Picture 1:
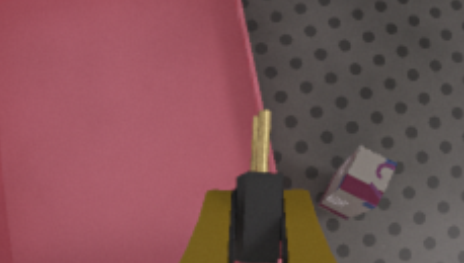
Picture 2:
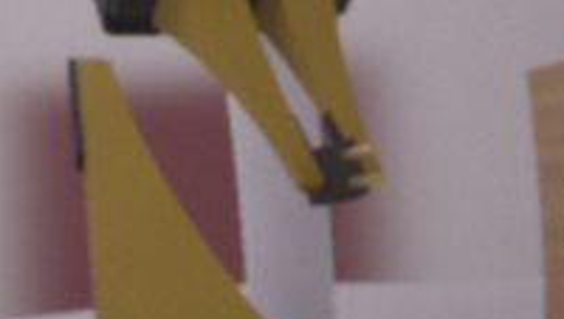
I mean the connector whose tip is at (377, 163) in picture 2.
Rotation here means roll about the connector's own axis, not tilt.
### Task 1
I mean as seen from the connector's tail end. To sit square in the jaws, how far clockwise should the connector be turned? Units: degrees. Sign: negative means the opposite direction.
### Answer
-10.7
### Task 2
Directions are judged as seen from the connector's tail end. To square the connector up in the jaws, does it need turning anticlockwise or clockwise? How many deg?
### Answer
10.7° anticlockwise
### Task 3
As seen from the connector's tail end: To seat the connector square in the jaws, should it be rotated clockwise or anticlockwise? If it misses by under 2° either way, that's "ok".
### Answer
anticlockwise
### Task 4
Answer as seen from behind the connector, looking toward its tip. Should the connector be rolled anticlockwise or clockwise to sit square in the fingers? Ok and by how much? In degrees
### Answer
10.7° anticlockwise
